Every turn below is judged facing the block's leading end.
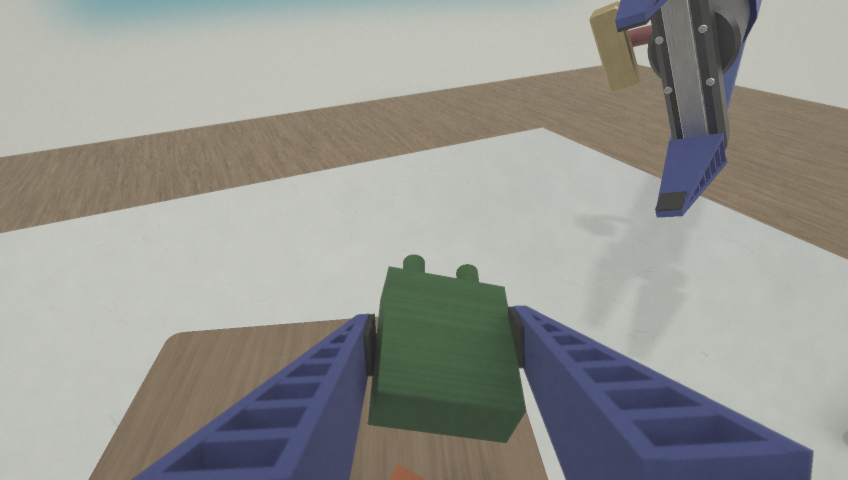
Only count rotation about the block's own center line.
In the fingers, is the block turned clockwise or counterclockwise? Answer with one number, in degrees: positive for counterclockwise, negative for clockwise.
16
